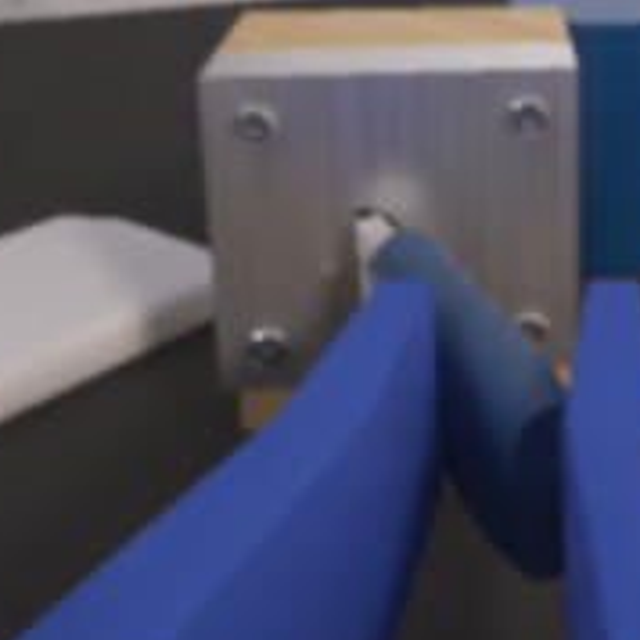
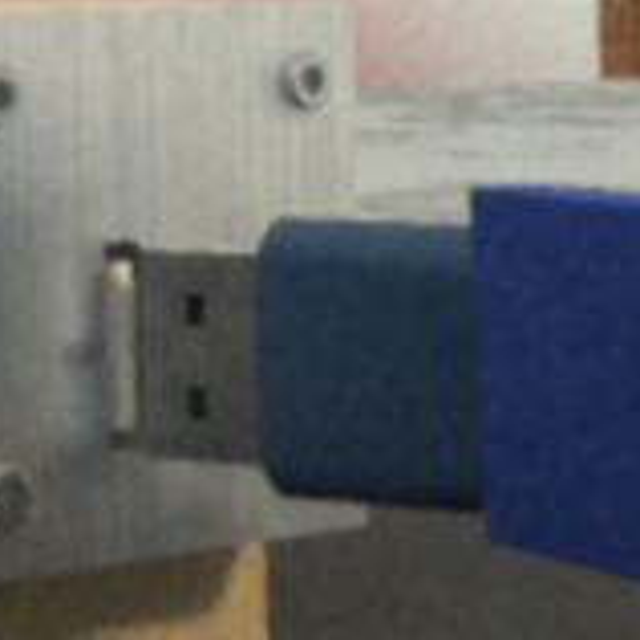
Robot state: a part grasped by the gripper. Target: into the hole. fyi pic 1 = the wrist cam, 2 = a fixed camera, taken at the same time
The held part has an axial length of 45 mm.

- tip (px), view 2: [153, 348]
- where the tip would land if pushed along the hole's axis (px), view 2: [134, 346]
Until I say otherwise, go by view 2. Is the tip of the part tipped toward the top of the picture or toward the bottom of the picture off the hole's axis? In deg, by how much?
3° down
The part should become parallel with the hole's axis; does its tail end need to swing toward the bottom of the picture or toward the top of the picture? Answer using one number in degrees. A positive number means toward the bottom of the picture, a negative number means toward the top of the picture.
+3
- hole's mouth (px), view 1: [379, 267]
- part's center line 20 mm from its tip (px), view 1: [442, 354]
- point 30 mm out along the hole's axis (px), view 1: [355, 411]
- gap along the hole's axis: 2 mm
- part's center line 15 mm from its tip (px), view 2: [360, 361]
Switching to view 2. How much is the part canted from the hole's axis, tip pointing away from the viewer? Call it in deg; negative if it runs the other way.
-21
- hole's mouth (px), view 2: [133, 346]
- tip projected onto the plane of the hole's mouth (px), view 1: [380, 266]
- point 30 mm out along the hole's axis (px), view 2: [465, 386]
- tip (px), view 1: [379, 274]
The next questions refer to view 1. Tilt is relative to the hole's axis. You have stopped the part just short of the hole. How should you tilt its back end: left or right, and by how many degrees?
Left, 21°
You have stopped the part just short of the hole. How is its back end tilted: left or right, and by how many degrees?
Right, 21°
